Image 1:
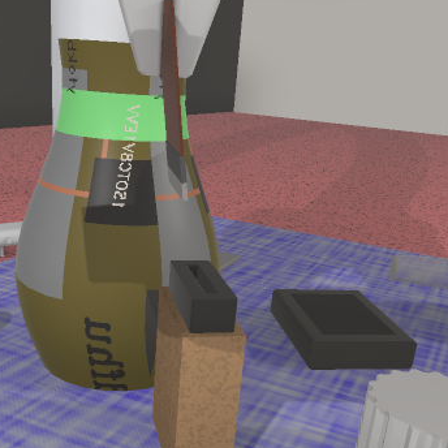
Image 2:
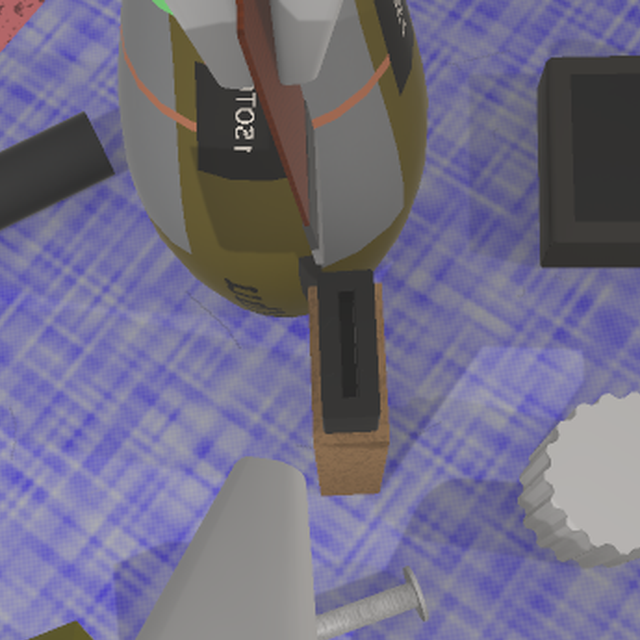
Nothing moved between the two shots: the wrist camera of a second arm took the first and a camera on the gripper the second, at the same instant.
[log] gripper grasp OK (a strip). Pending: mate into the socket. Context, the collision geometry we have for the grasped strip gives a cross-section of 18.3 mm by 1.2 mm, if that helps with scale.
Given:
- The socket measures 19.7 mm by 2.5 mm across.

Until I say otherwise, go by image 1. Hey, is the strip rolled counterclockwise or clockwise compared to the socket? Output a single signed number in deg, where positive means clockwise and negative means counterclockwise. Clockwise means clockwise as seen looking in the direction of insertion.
0
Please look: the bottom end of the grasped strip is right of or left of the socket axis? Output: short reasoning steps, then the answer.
Tip at (177, 190), socket at (201, 278)
Gap along the axis ≈ 17.5 mm
Pushed straight in, it lands at (173, 260)
Its miss has a component of 29.2 px left
Scale that way ≈ 4.18 px/mm
Offset = 29.2 / 4.18 = 7.0 mm
=> Left
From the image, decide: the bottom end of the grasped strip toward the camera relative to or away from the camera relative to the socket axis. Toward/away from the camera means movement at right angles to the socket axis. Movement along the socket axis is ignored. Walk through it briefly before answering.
Image 1: tip at (177, 190), socket at (201, 278)
Image 2: tip at (317, 206), socket at (348, 342)
Let g be the gap along the axis, d the offset away from image 1's camera, and s the offset to the right in image 1
s ≈ -7.0 mm
In image 1 it looks 20.4 mm out along the axis: 0.95 g + 0.32 d + 0.01 s = 20.4
In image 2 it looks 19.7 mm out along the axis: 0.45 g + 0.88 d - 0.15 s = 19.7
Solving: g = 17.4 mm, d = 12.3 mm
=> Away
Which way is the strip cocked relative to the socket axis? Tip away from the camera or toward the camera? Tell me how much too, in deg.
Away, 5°
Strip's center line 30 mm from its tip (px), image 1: (167, 53)
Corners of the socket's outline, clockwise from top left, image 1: (187, 265), (197, 265), (217, 293), (205, 293)
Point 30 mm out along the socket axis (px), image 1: (212, 144)
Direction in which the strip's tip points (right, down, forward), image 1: [0.06, 0.89, 0.46]
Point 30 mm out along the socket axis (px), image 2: (349, 234)
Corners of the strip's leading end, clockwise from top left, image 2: (311, 150), (319, 149), (324, 263), (316, 264)
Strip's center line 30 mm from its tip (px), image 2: (266, 39)
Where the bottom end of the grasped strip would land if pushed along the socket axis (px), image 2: (321, 272)
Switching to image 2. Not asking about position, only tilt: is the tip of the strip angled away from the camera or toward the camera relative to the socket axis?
Away
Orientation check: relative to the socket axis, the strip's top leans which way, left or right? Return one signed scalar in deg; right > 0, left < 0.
-8
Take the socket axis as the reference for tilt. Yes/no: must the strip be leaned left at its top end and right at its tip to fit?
no
